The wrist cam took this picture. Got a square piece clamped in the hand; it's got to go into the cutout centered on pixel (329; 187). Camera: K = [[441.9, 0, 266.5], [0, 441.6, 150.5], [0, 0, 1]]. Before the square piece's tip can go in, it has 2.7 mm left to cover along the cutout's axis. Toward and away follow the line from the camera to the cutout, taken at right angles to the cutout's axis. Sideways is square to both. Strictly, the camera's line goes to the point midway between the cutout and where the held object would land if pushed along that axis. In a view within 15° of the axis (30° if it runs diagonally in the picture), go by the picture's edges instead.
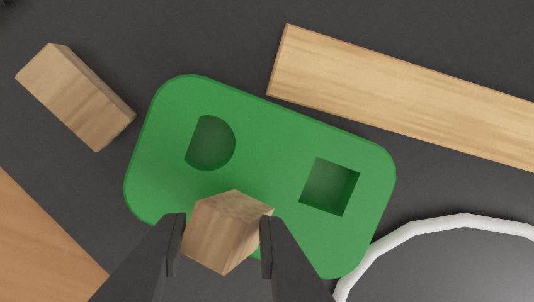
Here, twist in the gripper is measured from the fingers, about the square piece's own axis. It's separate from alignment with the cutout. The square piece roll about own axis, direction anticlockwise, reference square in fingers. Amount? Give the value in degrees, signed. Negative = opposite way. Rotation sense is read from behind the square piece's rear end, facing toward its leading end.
-21
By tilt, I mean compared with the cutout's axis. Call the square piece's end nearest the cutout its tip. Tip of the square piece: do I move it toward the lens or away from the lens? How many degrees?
Toward the lens, 20°
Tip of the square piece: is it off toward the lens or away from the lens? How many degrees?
Away from the lens, 20°
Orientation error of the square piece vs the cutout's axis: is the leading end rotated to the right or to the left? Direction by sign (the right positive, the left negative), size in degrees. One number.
14
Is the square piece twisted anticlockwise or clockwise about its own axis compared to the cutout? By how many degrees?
clockwise, 1°
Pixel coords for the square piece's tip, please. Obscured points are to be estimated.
[246, 218]
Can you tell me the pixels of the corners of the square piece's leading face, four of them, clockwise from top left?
[236, 191], [272, 208], [256, 245], [221, 227]
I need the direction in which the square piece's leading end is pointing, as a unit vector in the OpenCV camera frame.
[0.26, -0.02, 0.97]
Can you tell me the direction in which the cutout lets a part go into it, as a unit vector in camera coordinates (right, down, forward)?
[-0.13, -0.18, 0.98]
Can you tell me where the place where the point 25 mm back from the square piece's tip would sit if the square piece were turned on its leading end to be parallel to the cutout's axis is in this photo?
[255, 252]
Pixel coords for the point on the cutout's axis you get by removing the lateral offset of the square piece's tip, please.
[331, 189]
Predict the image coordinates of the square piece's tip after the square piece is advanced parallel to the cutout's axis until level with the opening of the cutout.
[245, 215]
